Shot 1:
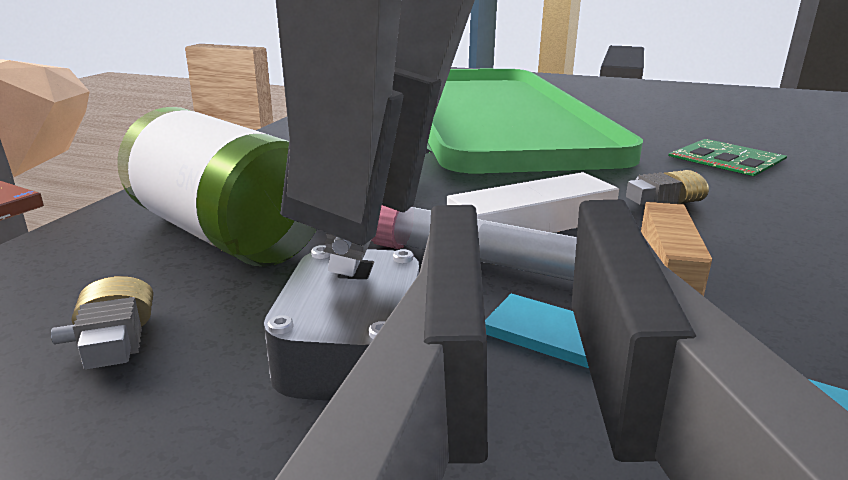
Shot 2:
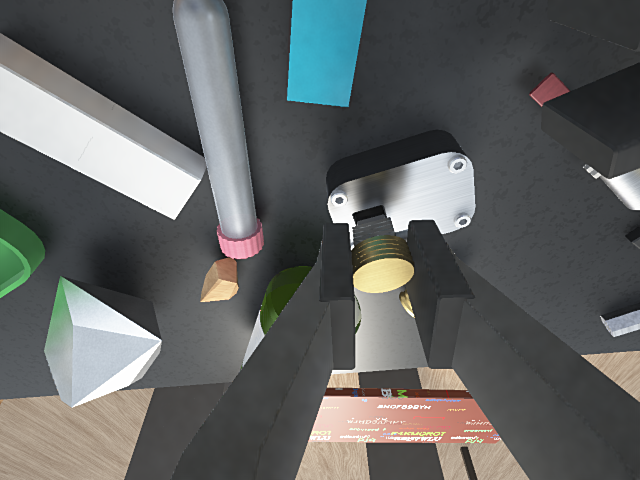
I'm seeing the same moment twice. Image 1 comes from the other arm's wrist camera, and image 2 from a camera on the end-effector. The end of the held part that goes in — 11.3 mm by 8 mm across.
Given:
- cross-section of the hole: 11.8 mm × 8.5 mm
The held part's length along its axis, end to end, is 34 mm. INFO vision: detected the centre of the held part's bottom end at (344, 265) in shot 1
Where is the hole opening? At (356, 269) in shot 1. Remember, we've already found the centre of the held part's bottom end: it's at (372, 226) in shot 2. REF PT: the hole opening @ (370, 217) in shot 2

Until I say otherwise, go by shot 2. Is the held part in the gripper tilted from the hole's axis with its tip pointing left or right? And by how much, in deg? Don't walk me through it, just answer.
0°
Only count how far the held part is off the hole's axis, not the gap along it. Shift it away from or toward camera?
Toward
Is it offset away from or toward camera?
Away
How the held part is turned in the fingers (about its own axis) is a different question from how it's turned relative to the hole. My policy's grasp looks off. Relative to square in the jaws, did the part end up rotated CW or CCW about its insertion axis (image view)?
CCW
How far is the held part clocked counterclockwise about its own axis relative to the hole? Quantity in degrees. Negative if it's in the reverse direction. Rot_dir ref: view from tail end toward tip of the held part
-1
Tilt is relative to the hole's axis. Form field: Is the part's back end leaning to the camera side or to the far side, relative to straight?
The back end leans 12° to the camera side.
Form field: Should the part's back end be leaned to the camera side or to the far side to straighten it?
The back end should be leaned 12° to the far side.
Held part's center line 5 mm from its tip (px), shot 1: (346, 251)
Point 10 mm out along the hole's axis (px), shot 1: (355, 239)
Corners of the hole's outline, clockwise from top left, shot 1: (346, 259), (373, 261), (366, 278), (338, 277)
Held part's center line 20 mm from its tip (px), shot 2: (378, 252)
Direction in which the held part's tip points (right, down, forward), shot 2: [0.04, -0.51, 0.86]
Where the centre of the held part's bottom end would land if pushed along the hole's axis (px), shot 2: (372, 224)
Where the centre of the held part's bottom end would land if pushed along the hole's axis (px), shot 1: (344, 268)
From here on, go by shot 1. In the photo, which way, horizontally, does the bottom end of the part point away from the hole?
Left
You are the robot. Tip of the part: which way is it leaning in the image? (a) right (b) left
b
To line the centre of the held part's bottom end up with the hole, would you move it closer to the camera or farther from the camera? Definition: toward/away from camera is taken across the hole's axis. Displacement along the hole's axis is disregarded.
Closer
